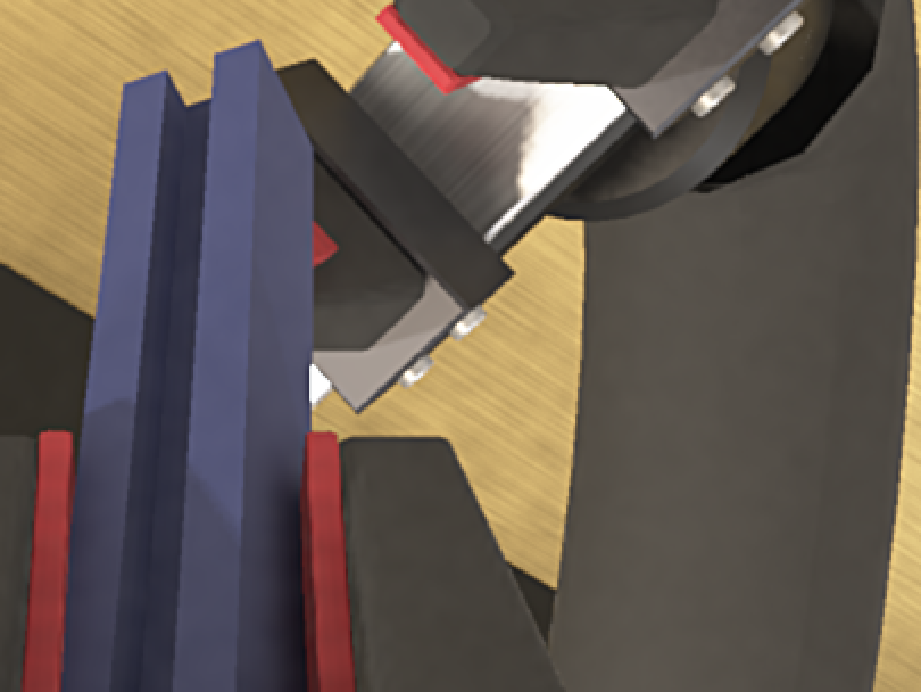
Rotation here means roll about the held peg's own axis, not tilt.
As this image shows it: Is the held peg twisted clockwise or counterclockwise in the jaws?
Counterclockwise

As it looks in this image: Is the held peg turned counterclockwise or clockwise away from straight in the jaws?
Counterclockwise

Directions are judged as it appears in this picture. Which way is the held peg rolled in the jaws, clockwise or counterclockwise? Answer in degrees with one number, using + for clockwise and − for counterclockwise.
-24
